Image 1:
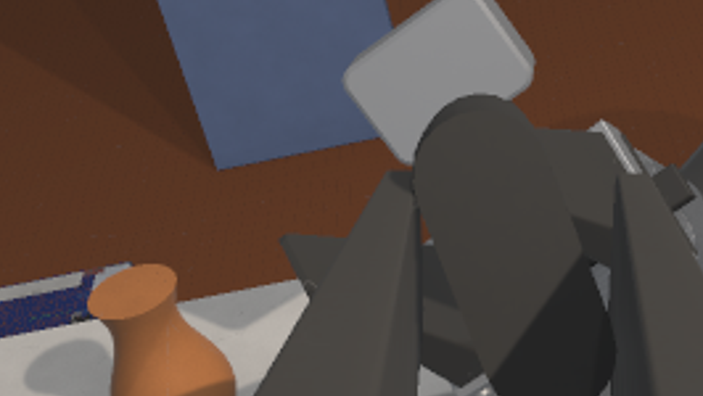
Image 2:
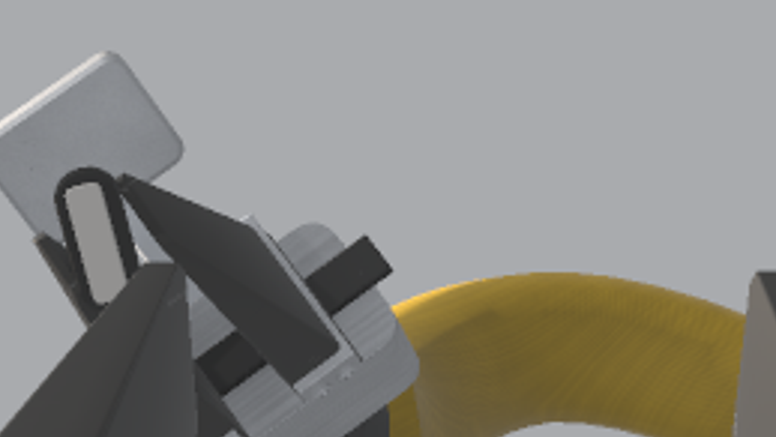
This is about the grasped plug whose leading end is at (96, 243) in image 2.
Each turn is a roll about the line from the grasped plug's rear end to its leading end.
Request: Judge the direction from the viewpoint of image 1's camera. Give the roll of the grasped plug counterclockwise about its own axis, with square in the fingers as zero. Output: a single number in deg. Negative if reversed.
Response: +22.0

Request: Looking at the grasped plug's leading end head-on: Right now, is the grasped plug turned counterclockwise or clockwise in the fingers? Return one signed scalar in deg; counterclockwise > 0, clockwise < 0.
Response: -22.0

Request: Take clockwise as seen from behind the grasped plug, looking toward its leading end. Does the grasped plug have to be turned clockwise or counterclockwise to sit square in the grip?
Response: Clockwise

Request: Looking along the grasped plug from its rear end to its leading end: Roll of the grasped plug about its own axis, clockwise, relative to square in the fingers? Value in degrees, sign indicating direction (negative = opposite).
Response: -22.0

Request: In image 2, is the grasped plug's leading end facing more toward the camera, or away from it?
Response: Toward
